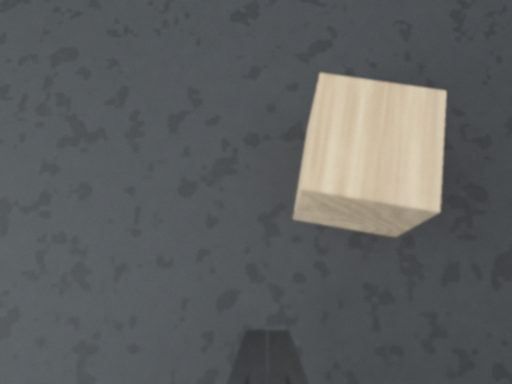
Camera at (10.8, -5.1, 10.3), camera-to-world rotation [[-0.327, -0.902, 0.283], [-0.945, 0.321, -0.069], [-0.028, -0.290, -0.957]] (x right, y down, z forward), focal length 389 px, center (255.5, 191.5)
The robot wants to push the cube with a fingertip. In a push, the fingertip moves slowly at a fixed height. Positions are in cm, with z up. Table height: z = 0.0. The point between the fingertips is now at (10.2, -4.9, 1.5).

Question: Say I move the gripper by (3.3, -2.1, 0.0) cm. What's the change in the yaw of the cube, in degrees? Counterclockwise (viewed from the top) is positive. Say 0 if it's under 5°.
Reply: -22

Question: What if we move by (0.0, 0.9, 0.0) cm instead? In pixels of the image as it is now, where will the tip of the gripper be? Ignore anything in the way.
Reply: (226, 358)

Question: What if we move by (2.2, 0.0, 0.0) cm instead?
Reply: (235, 247)
